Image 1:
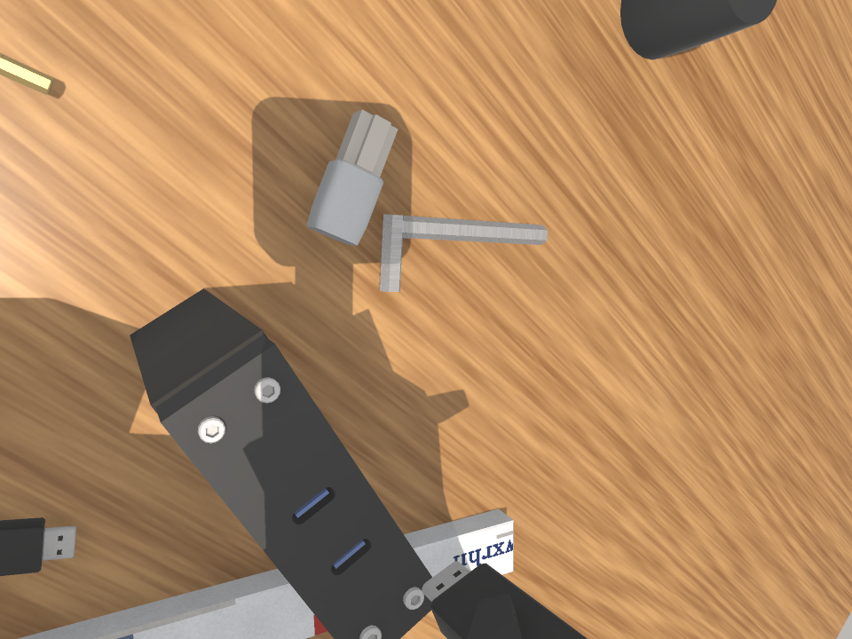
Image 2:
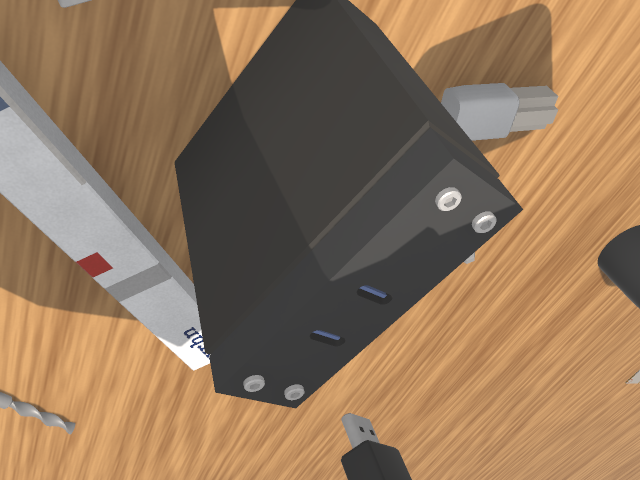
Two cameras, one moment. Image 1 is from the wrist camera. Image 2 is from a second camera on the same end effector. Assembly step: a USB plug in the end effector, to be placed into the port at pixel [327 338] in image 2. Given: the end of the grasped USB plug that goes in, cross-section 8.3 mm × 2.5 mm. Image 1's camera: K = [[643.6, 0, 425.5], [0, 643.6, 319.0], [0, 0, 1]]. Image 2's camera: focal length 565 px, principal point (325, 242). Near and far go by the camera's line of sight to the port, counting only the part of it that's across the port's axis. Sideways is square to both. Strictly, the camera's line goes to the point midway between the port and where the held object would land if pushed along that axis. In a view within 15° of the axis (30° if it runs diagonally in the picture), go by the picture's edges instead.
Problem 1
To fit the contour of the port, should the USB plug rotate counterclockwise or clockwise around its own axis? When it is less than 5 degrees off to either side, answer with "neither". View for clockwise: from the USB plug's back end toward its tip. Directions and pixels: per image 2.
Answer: counterclockwise
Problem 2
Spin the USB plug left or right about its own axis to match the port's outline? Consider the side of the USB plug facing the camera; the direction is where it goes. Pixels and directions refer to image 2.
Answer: left
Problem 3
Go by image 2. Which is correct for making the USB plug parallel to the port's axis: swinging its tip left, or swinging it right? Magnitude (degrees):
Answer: right, 3 degrees
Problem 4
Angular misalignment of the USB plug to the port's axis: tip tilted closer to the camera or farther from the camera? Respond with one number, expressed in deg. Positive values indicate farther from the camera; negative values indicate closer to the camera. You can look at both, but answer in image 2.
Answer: -2
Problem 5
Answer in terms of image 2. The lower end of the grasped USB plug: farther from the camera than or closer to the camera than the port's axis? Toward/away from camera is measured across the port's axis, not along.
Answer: farther
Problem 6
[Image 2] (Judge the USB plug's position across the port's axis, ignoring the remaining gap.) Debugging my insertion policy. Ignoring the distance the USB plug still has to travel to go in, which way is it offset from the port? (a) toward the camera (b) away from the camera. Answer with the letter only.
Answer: b
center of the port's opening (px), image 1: (351, 556)
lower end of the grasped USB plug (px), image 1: (441, 577)
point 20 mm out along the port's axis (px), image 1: (397, 619)
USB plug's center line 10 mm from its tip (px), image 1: (473, 605)
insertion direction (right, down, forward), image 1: [-0.46, -0.15, 0.88]
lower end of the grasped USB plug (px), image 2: (355, 418)
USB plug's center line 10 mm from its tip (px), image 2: (375, 468)
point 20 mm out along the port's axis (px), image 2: (361, 435)
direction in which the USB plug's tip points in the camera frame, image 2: [-0.33, -0.68, 0.65]
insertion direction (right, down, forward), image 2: [-0.28, -0.68, 0.68]
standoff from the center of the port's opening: 11 mm
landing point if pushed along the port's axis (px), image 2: (338, 371)
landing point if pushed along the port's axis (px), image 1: (413, 548)
